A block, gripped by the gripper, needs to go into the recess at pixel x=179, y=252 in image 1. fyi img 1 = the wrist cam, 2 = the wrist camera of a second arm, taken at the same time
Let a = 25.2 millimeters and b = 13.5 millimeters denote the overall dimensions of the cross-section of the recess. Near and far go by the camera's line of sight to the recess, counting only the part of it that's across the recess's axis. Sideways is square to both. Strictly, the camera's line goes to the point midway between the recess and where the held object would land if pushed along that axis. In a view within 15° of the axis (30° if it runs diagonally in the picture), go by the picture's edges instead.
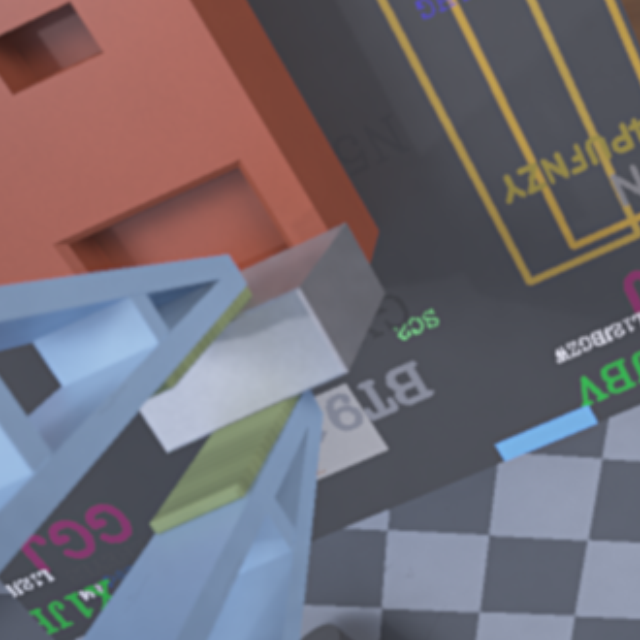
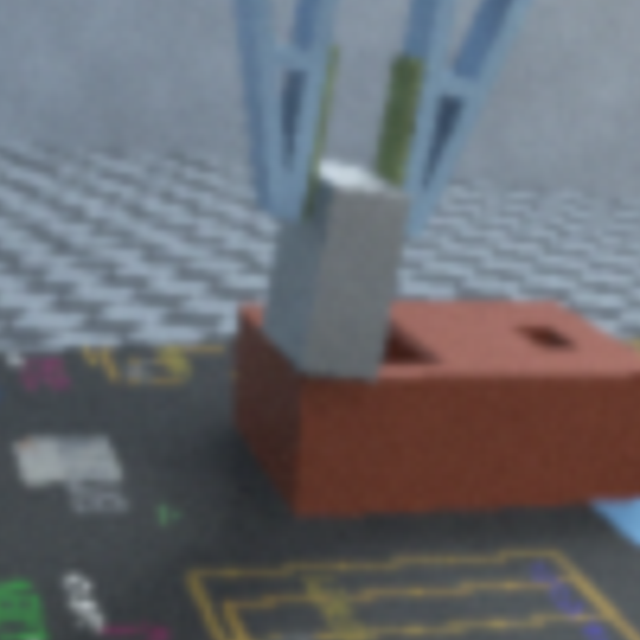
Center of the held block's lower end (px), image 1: (291, 291)
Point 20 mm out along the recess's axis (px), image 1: (126, 325)
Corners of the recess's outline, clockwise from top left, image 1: (64, 248), (236, 169), (291, 256), (125, 330)
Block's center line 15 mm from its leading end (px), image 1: (259, 334)
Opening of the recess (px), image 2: (367, 339)
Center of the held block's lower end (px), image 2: (316, 354)
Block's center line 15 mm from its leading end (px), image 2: (334, 251)
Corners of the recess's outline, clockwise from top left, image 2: (303, 319), (384, 318), (438, 362), (348, 364)
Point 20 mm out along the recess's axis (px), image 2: (375, 208)
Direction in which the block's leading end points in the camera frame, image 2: [-0.14, 0.92, 0.36]
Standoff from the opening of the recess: 0.8 mm
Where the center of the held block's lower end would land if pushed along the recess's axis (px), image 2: (315, 360)
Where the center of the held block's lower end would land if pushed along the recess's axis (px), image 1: (292, 289)

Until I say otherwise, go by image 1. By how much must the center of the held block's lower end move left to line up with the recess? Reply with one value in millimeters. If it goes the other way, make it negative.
14.8

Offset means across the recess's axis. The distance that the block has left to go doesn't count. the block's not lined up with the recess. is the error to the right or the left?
to the right

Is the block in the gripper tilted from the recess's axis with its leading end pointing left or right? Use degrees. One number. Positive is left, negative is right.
-6

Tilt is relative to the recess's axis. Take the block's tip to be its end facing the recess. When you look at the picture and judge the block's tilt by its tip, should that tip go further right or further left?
The tip should go further left.

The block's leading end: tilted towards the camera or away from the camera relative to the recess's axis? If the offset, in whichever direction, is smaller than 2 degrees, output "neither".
Away

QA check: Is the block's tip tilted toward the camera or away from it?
The tip is tilted 4° away from the camera.

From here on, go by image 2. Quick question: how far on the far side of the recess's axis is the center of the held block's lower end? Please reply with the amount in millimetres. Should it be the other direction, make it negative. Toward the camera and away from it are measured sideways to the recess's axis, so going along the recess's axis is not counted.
-13.1

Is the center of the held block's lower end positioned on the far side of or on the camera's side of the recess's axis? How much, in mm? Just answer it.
13.1 mm to the camera's side

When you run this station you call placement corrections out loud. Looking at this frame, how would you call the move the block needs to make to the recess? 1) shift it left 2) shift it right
2

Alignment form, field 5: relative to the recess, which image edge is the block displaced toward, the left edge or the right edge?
Left edge
